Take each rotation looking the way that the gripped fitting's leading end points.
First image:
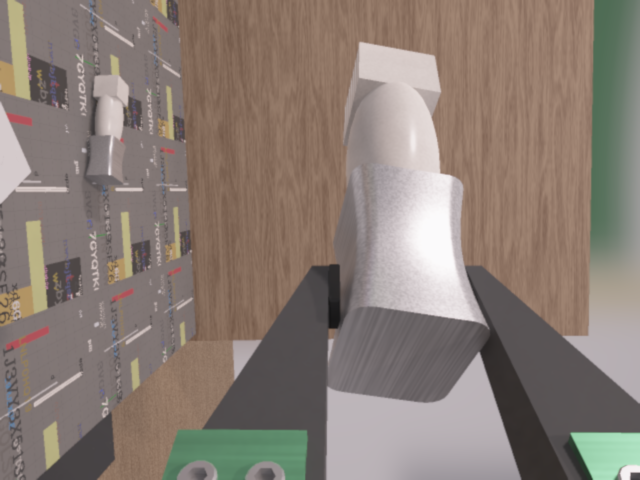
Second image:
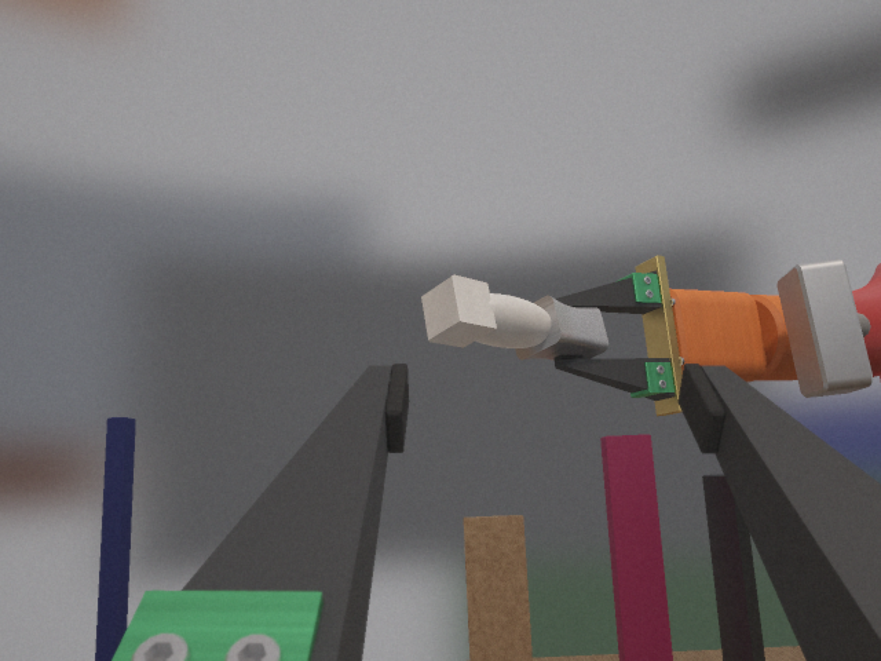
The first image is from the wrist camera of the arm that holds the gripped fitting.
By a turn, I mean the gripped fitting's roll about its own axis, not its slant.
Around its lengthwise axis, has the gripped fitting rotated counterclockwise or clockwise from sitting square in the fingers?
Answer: Clockwise

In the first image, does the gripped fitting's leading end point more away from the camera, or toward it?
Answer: Away

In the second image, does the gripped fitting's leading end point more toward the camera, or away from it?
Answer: Toward
